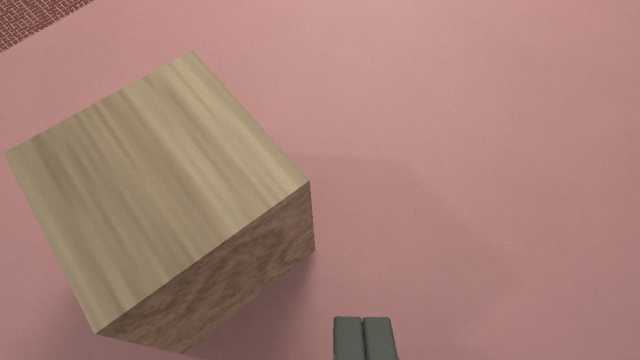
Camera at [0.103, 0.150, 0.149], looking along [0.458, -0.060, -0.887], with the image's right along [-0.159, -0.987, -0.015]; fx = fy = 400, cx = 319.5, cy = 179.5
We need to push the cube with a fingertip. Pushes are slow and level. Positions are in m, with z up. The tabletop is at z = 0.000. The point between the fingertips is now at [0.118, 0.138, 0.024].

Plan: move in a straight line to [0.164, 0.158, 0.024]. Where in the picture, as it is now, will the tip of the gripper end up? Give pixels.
[275, 196]

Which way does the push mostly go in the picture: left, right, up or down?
up

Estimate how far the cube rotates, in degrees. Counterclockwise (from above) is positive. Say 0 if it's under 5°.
24

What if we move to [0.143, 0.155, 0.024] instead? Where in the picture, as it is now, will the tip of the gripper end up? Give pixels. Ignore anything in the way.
[291, 252]
